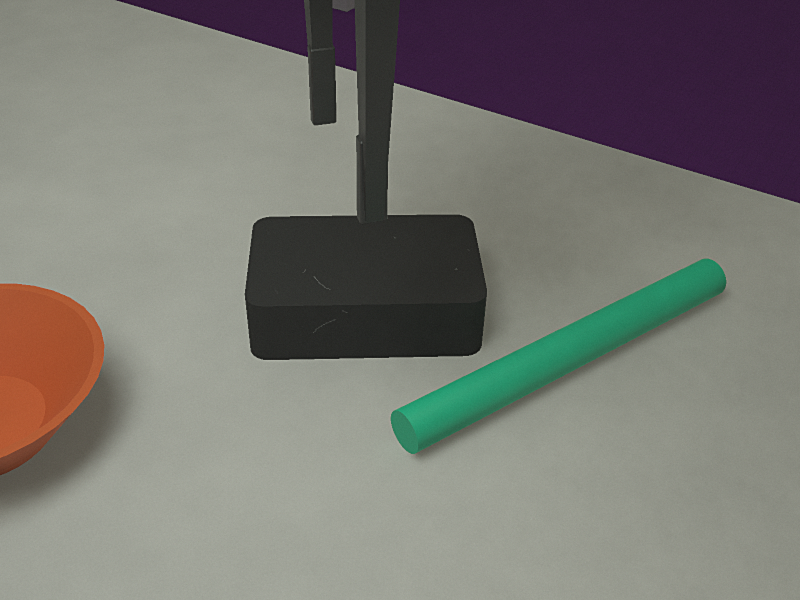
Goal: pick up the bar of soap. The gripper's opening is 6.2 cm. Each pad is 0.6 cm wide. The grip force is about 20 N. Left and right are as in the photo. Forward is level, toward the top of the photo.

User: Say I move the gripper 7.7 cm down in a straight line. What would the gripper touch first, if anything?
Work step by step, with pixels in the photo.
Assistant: Path of the gripper's tip: (346, 166) to (348, 331)
Height above the table: 7.9 cm to 0.3 cm
After 5.3 cm, a finger hits the bar of soap at (316, 234).
Answer: The bar of soap
